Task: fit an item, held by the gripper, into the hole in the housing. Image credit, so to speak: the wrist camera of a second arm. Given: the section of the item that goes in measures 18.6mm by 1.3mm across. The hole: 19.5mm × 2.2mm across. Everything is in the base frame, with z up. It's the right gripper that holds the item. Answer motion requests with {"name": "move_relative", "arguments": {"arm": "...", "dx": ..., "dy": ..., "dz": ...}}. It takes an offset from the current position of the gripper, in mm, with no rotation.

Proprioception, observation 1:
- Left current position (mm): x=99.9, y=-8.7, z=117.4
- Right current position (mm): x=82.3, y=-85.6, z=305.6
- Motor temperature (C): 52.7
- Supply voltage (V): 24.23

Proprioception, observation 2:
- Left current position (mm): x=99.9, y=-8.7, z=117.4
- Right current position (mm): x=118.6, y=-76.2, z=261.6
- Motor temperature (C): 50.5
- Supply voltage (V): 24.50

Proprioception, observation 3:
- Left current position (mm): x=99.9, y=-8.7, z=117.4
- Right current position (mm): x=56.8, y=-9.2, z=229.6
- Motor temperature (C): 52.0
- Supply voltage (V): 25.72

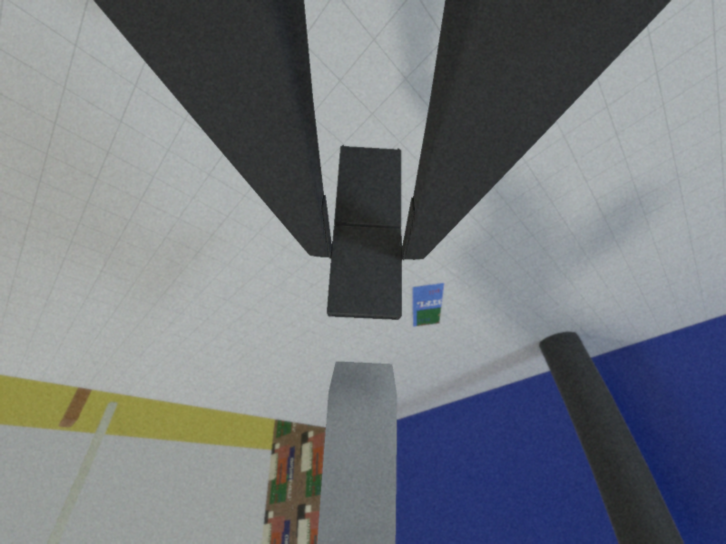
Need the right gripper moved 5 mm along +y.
{"name": "move_relative", "arguments": {"arm": "right", "dx": 0.0, "dy": 5.0, "dz": 0.0}}
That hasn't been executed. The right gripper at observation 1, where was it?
x=82.3, y=-85.6, z=305.6
